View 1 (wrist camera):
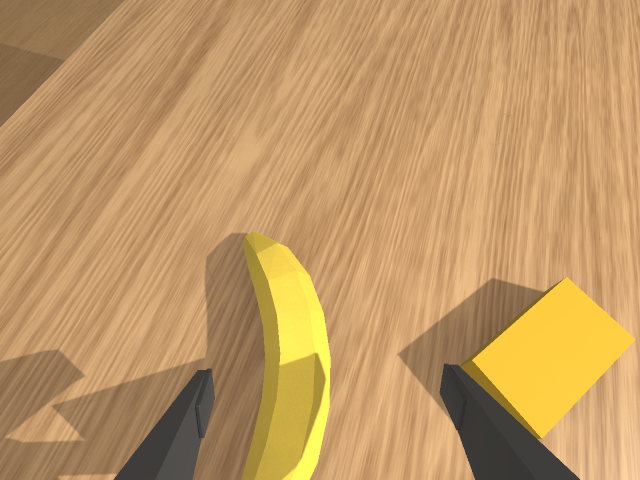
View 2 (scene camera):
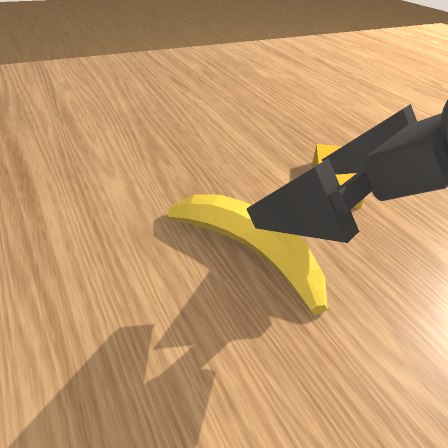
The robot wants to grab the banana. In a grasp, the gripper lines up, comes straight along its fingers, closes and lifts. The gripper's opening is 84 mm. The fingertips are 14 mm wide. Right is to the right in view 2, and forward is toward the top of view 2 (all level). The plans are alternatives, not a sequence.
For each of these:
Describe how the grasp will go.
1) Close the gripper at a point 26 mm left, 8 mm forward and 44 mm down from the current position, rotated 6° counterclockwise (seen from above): It's held firmly, and lifts cleanly.
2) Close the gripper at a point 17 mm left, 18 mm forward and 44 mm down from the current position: It's held firmly, and lifts cleanly.
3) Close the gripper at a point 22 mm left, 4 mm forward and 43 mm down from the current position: It's held firmly, and lifts cleanly.
